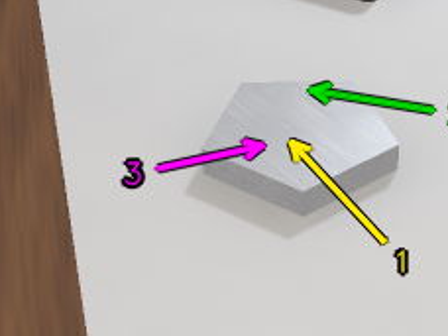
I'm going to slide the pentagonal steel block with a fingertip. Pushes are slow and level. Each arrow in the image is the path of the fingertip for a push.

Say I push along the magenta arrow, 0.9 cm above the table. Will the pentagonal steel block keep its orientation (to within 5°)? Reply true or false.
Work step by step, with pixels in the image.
The push goes from (159, 168) to (261, 145).
In the image, it goes mostly right.
The center of mass is at (300, 139).
The push's line passes through the center of mass.
Pushing right, through the center of mass, slides it with almost no turn.
Answer: true
